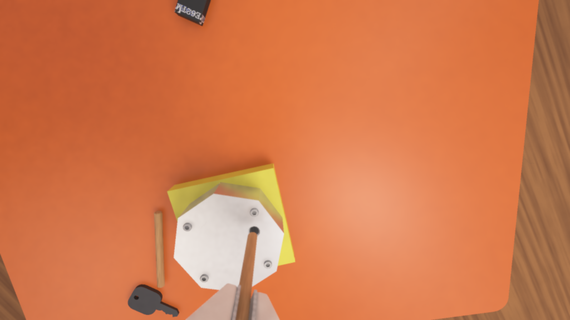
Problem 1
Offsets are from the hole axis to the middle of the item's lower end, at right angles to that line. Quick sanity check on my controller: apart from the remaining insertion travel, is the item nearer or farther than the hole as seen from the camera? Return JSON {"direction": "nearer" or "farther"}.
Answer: {"direction": "nearer"}
